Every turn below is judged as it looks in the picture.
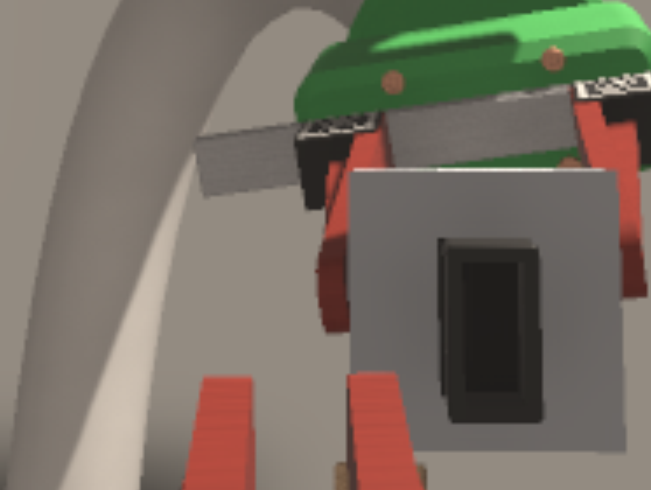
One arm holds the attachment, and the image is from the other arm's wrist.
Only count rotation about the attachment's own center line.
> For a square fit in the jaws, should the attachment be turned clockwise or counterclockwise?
Counterclockwise

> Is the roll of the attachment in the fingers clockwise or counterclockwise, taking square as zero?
Clockwise

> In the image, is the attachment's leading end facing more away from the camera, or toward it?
Toward
